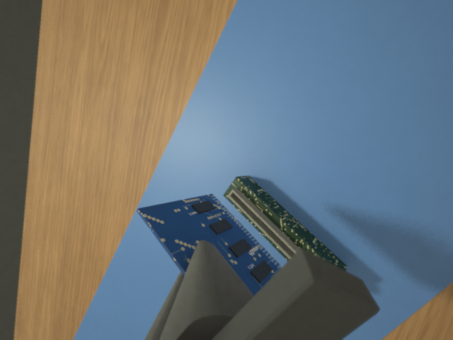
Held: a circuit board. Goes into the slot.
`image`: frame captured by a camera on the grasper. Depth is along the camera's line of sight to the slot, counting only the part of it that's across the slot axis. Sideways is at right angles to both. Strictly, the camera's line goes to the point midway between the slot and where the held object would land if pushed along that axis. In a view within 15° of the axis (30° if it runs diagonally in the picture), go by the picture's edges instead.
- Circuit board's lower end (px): [248, 232]
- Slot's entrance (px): [264, 227]
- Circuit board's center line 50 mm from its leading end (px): [187, 267]
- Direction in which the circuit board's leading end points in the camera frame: [0.53, -0.03, 0.85]
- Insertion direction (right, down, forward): [0.53, -0.03, 0.85]
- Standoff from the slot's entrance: 29 mm
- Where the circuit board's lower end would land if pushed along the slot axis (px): [268, 221]
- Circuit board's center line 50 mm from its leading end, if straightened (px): [187, 266]
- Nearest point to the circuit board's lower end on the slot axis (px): [243, 239]
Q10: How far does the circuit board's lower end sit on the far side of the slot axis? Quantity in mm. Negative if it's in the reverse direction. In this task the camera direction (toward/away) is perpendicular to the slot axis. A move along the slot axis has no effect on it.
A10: -5
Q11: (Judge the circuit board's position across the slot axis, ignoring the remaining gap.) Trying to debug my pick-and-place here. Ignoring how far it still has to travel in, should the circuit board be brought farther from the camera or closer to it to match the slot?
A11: Farther
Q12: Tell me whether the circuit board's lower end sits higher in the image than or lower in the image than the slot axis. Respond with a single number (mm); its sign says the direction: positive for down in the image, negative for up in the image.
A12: -2
